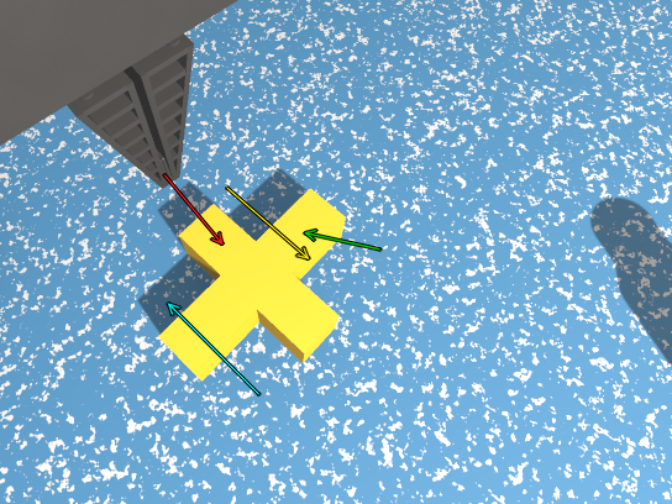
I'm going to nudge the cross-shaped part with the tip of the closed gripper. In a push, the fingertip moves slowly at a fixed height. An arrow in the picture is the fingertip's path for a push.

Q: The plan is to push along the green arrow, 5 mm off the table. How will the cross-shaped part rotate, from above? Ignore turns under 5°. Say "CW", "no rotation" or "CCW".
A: CCW
